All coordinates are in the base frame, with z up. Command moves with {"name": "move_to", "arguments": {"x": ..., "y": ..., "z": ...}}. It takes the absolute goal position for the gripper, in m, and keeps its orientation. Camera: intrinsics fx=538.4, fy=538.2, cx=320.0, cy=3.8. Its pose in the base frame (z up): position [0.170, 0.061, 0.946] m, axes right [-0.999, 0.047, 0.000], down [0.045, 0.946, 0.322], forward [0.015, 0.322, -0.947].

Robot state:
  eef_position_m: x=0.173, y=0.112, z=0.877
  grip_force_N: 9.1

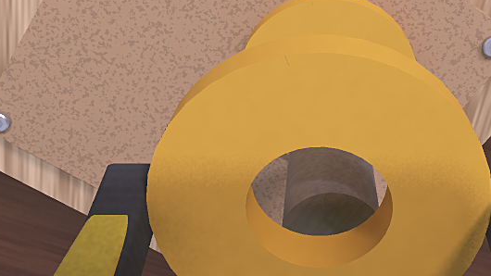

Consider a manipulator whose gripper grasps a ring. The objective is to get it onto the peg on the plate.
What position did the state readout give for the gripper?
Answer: x=0.173, y=0.112, z=0.877
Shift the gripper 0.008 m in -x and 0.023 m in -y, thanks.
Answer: {"name": "move_to", "arguments": {"x": 0.165, "y": 0.089, "z": 0.877}}
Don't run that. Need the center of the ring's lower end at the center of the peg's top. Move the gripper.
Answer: {"name": "move_to", "arguments": {"x": 0.172, "y": 0.127, "z": 0.872}}
